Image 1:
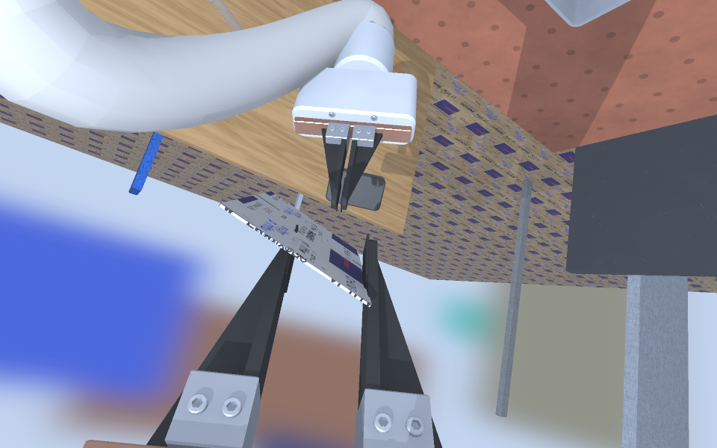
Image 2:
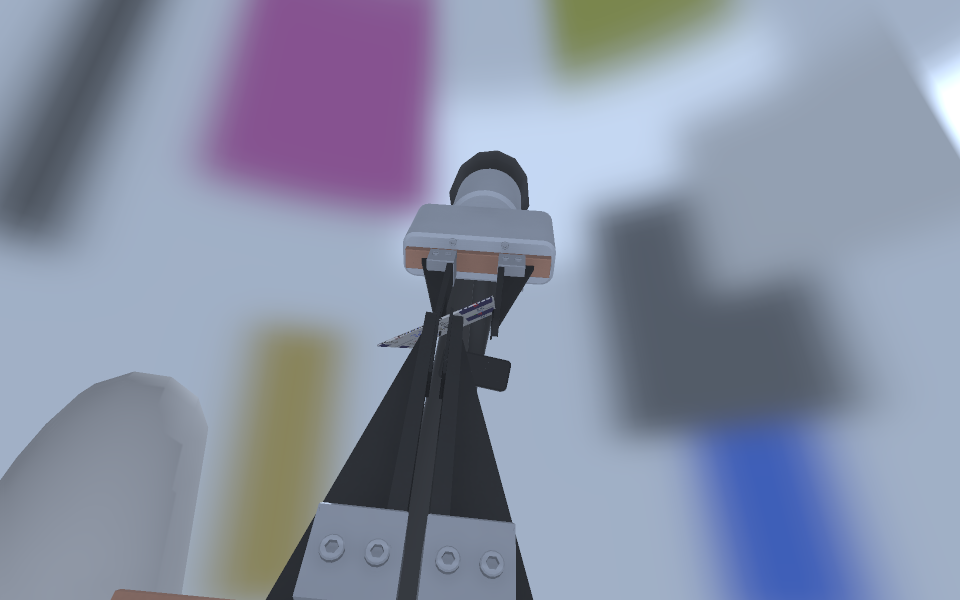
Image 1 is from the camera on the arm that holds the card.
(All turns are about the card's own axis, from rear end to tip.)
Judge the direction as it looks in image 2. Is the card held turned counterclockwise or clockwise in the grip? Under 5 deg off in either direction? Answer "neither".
Counterclockwise
